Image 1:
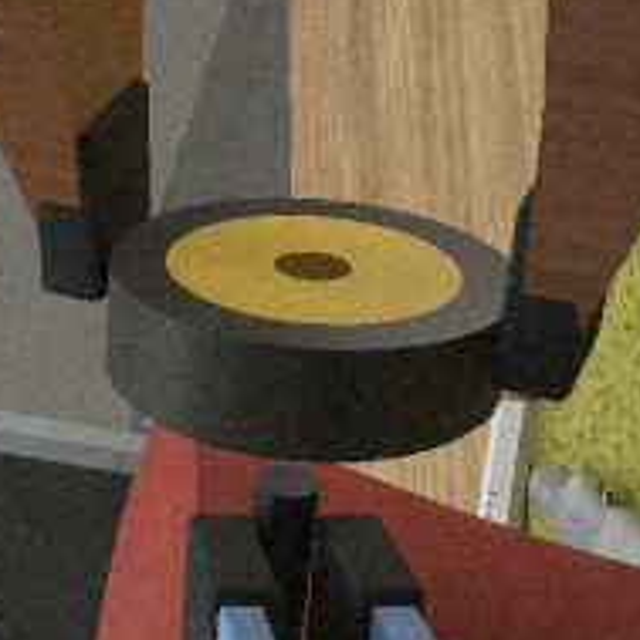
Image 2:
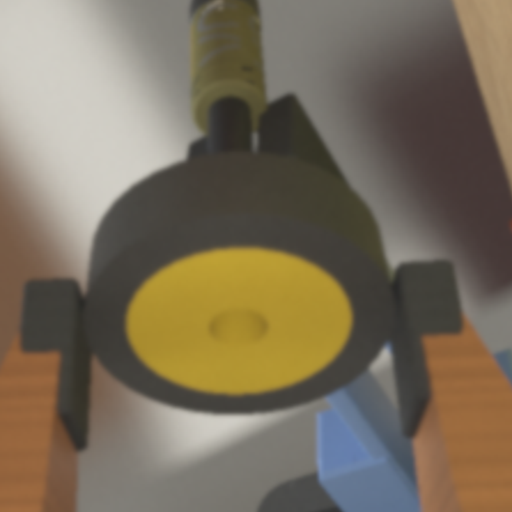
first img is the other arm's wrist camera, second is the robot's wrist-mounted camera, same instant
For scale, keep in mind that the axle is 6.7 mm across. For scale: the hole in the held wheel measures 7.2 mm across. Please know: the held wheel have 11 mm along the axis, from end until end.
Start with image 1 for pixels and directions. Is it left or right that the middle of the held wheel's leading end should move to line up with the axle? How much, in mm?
0.0 mm
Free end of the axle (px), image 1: (287, 480)
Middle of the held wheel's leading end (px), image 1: (299, 375)
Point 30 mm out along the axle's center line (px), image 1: (321, 190)
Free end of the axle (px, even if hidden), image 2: (233, 202)
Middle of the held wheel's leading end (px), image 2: (235, 262)
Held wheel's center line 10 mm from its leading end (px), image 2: (238, 320)
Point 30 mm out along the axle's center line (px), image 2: (241, 378)
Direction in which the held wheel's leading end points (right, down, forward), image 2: [0.00, -0.75, 0.66]
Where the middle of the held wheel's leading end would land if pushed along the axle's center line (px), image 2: (233, 201)
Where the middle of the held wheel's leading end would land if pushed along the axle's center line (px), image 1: (287, 479)
